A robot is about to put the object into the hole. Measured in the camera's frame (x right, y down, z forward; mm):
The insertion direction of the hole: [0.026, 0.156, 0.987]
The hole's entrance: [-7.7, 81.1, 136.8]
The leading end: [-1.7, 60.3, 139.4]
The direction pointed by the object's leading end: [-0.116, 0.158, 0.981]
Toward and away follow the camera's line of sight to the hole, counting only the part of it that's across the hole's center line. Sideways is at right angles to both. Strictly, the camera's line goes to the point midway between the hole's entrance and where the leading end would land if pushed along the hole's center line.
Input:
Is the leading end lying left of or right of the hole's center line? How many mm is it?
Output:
right, 2.2 mm
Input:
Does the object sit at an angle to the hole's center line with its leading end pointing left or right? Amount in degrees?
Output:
left, 8°
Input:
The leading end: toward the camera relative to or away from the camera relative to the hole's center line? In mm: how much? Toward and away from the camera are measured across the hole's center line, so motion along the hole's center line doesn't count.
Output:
toward, 21.6 mm
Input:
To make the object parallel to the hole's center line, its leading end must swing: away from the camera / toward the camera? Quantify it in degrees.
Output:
toward, 2°
